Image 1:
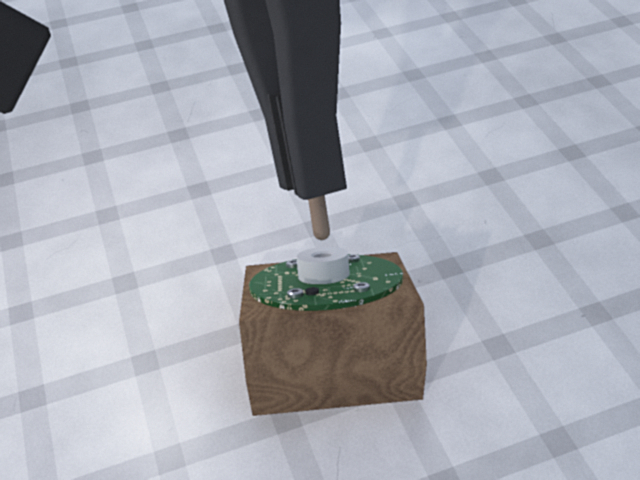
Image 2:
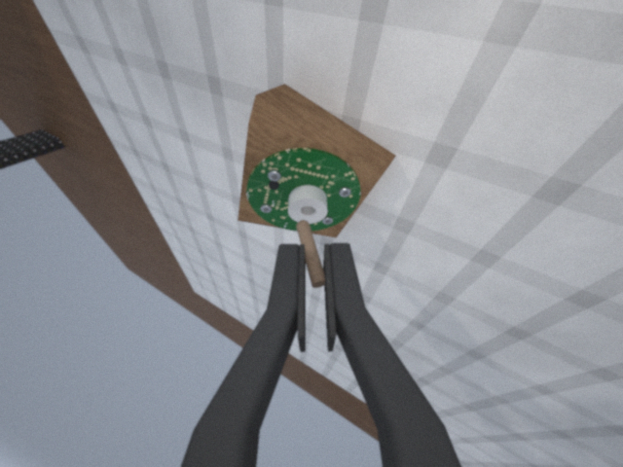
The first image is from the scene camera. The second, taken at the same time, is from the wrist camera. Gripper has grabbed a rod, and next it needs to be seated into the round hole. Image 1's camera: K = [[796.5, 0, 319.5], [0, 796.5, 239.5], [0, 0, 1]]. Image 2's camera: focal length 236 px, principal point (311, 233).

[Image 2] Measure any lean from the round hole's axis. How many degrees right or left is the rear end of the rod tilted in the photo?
13° right.
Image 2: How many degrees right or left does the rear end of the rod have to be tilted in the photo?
13° left.
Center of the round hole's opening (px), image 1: (322, 254)
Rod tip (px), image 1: (322, 240)
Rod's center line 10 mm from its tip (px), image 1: (318, 212)
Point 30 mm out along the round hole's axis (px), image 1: (315, 174)
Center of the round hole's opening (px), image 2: (307, 211)
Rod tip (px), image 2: (301, 221)
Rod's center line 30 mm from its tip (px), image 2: (318, 279)
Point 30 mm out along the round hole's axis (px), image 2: (308, 267)
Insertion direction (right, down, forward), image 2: [-0.01, -0.82, 0.57]
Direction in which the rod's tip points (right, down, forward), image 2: [-0.24, -0.80, 0.55]
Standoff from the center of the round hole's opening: 6.1 mm
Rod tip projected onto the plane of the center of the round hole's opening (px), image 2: (301, 211)
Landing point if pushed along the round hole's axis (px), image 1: (324, 256)
